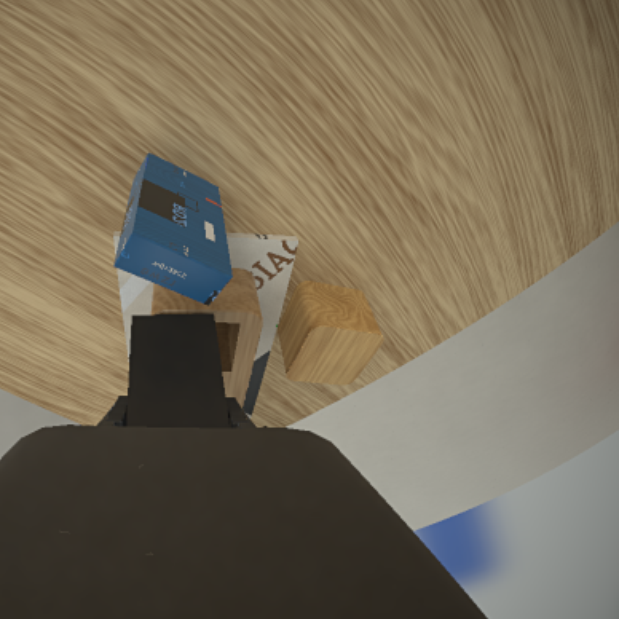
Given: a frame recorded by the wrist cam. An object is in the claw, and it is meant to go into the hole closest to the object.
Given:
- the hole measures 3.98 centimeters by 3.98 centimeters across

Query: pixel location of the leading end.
[172, 342]
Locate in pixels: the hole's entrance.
[198, 348]
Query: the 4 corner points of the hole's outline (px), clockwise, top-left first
[160, 321], [240, 322], [231, 371], [162, 371]
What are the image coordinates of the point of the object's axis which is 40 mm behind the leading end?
[175, 409]
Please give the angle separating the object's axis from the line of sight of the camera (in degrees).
48°
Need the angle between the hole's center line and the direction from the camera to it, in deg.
49°
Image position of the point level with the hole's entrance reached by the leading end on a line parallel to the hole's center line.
[173, 334]
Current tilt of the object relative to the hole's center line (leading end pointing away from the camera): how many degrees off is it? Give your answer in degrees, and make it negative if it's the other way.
0
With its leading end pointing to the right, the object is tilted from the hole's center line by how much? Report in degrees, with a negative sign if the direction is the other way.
-3
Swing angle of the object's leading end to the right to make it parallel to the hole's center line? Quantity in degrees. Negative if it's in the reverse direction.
3
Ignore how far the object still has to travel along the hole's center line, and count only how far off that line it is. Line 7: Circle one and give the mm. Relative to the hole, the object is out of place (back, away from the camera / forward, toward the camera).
Forward, toward the camera, 11.4 mm
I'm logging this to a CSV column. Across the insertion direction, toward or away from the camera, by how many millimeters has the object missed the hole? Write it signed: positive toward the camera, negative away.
11.4
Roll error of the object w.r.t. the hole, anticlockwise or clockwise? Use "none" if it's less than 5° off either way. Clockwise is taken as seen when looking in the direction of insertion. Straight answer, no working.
none
